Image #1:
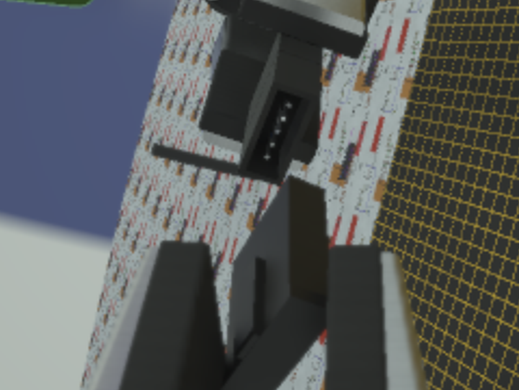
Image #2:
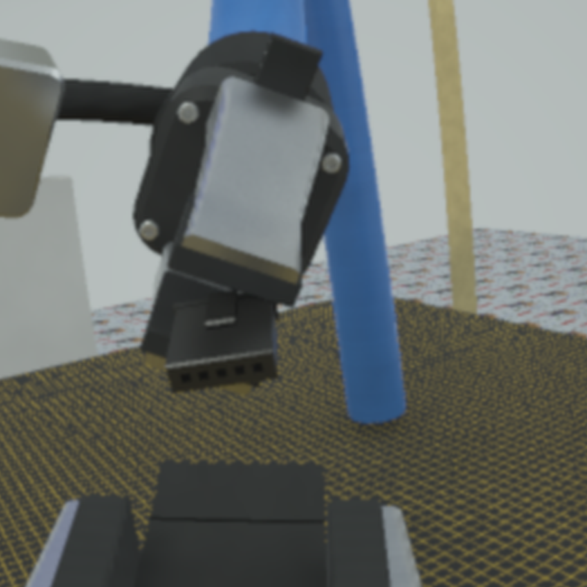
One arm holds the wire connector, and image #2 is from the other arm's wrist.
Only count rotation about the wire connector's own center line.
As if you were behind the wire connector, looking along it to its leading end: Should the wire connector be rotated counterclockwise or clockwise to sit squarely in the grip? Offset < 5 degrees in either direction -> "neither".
counterclockwise

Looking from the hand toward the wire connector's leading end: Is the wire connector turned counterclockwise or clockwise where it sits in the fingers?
clockwise
